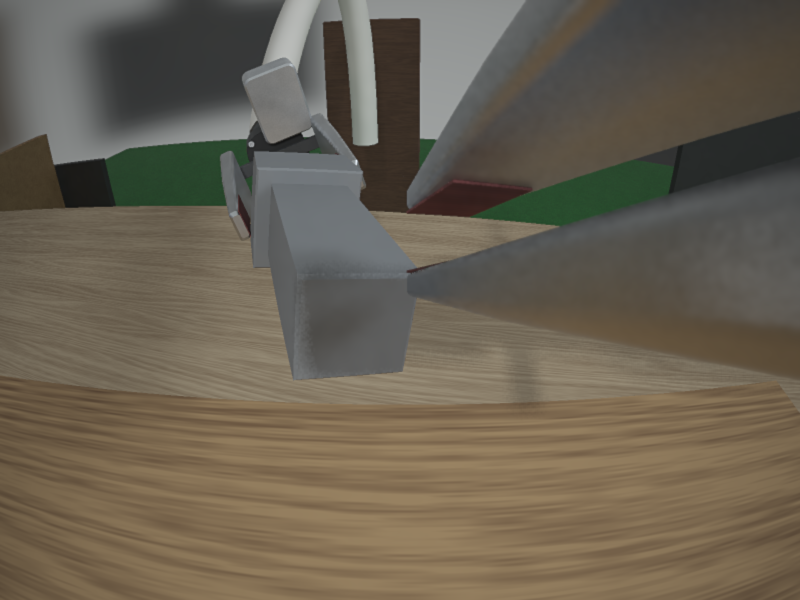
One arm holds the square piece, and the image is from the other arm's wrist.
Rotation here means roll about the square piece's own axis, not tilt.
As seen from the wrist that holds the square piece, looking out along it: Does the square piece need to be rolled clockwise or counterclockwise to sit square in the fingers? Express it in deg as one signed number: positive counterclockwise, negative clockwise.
-26
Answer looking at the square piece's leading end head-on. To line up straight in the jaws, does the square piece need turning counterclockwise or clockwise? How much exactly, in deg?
26 degrees counterclockwise
